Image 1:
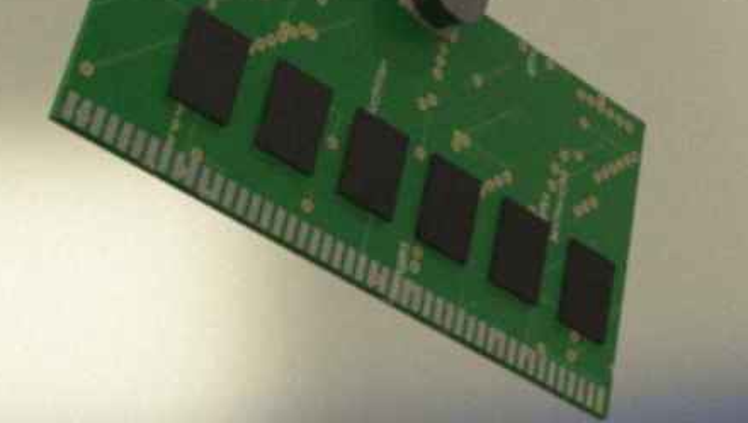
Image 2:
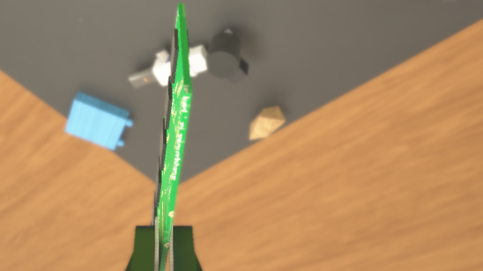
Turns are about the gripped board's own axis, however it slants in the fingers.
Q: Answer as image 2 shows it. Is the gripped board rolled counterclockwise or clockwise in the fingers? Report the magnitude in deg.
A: 6° clockwise
